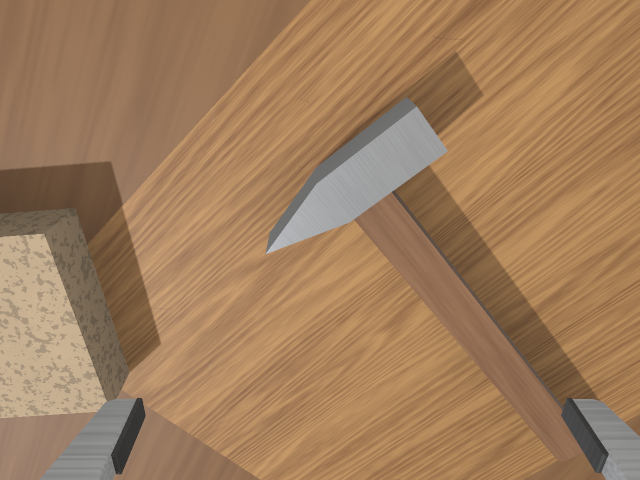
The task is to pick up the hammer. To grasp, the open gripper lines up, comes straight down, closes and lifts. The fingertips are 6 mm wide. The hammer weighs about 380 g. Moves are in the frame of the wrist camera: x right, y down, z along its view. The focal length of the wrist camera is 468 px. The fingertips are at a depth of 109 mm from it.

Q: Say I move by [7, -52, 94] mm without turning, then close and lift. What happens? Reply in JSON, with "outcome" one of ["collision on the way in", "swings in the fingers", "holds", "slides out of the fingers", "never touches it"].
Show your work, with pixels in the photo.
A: Open fingertips: [241, 208] and [467, 209]
Their height above the table: 32 mm
Way in: clear.
Between the pads: nothing. They close 8 mm short of it.
Answer: {"outcome": "never touches it"}
